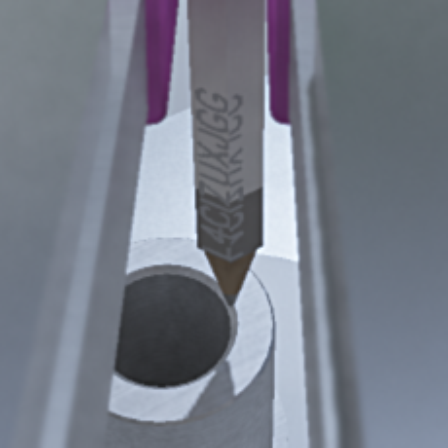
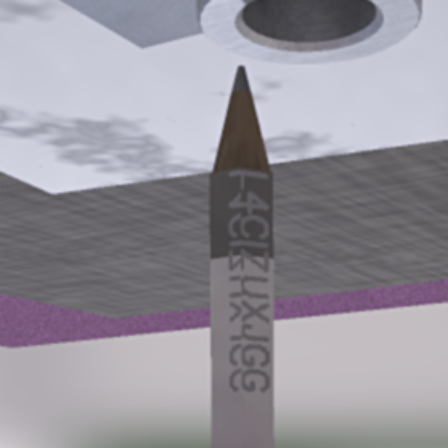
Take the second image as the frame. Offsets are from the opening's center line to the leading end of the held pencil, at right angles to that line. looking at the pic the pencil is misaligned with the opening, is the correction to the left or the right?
to the right
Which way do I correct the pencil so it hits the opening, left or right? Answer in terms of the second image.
right
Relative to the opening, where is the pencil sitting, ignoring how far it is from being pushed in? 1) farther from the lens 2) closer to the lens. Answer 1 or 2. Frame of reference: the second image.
2
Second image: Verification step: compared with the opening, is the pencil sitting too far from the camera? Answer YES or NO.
NO
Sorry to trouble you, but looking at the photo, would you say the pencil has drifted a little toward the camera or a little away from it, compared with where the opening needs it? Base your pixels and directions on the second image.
toward
